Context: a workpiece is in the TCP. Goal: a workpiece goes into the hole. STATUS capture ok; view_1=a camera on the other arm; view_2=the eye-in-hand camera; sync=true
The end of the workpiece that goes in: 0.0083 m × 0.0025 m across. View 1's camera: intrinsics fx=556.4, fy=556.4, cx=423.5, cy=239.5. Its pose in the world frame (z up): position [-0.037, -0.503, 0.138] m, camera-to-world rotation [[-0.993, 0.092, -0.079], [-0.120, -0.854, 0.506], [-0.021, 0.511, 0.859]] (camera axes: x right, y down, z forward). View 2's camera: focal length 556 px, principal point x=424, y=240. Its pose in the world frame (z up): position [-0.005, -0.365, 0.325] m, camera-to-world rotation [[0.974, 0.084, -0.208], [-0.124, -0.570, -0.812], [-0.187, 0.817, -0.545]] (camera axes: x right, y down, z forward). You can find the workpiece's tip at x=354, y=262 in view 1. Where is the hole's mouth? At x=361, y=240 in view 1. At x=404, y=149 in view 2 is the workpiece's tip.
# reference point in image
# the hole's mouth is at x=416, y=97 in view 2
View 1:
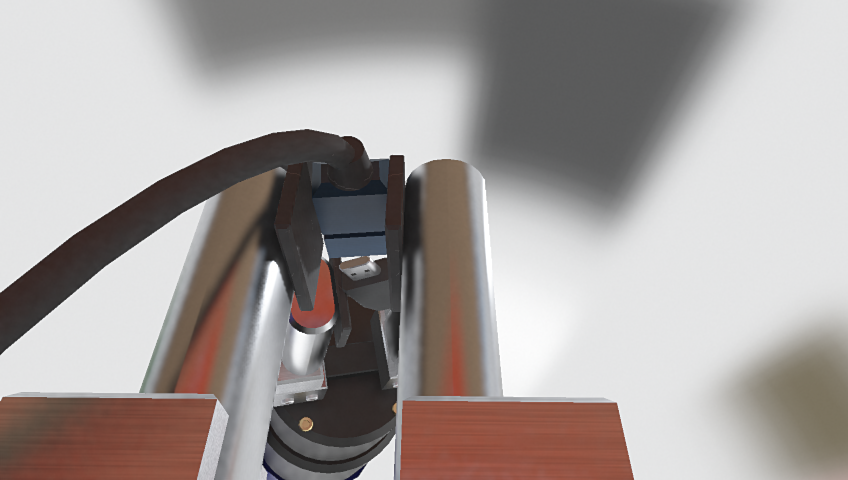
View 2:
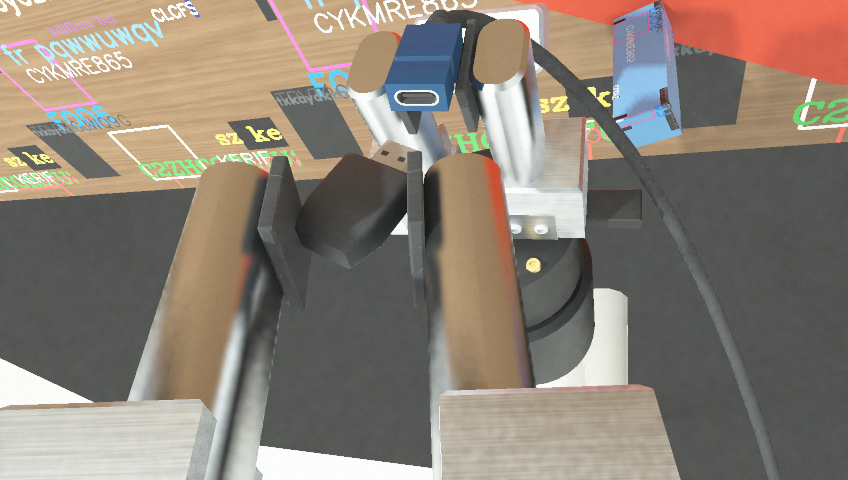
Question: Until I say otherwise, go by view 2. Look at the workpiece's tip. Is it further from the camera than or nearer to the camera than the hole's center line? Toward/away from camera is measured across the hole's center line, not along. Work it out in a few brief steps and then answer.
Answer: Tip at x=404, y=149, hole at x=416, y=97
Gap along the axis ≈ 21.8 mm
Pushed straight in, it lands at x=427, y=75
Its miss has a component of 24.7 px nearer to the camera
Scale that way ≈ 3.78 px/mm
Offset = 24.7 / 3.78 = 6.5 mm
Answer: Nearer

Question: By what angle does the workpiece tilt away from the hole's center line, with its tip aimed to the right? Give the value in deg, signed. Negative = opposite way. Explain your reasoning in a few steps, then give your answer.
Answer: Tip at x=404, y=149
20 mm back along its center line: x=338, y=227
If it were straight, that would be at x=378, y=234
The difference has a component of 40.2 px to the left
At about 6.11 px/mm, that's 40.2 / 6.11 = 6.6 mm
Its back end leans asin(6.6 / 20) = 19° that way, so its tip points to the right
Answer: 19

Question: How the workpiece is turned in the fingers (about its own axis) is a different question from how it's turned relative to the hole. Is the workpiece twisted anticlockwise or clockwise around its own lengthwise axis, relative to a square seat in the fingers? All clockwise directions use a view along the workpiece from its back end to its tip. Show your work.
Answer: Across its tip, its midline runs from x=386, y=142 to x=423, y=155
Square in the fingers, that would run from x=386, y=140 to x=423, y=157
So it's rolled about 8° anticlockwise
Answer: Anticlockwise

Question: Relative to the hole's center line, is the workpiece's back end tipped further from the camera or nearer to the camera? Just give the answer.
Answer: Further
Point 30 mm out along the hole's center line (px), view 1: x=370, y=296
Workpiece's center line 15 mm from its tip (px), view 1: x=379, y=285
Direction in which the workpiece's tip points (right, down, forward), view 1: [-0.35, -0.44, -0.83]
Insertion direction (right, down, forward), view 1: [0.02, -0.47, -0.88]
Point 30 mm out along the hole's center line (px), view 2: x=383, y=202
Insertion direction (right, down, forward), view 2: [0.19, -0.79, 0.58]
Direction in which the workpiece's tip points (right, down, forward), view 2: [0.53, -0.73, 0.44]
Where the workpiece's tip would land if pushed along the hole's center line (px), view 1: x=345, y=216
